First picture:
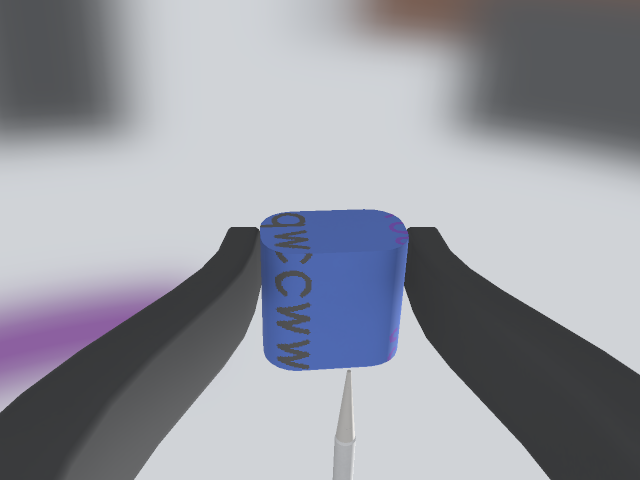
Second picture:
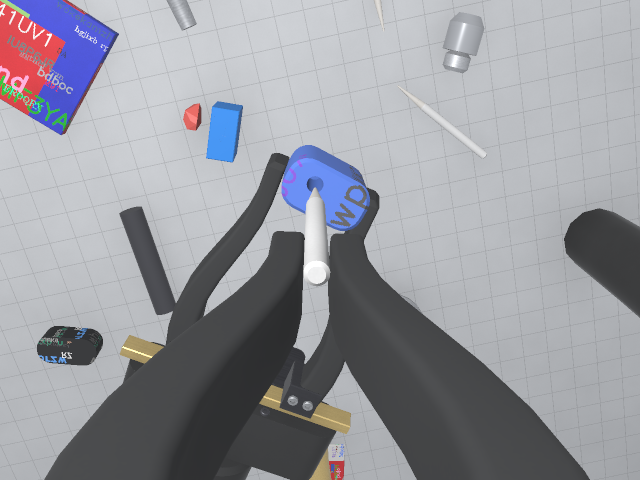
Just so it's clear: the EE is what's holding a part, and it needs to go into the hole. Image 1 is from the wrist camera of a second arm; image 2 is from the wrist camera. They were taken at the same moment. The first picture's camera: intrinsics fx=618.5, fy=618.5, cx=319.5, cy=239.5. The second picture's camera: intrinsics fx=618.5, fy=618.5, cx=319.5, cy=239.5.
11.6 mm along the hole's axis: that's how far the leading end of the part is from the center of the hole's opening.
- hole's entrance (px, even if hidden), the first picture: (350, 339)
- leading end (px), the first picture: (349, 371)
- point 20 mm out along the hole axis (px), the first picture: (346, 395)
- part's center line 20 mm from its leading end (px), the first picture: (346, 423)
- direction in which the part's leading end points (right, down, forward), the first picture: [0.02, -0.87, -0.49]
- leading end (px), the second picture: (315, 189)
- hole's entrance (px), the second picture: (315, 184)
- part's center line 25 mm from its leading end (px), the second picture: (315, 205)
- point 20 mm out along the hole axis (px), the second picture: (315, 196)
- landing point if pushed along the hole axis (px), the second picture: (315, 182)
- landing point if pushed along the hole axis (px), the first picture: (351, 337)
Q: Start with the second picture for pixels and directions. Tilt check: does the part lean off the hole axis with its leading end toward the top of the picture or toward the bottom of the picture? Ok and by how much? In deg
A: 0°
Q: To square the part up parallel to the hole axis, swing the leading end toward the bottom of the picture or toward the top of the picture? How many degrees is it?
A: 0°
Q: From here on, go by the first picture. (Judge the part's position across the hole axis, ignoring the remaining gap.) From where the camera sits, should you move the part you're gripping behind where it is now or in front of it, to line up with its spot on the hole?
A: In front
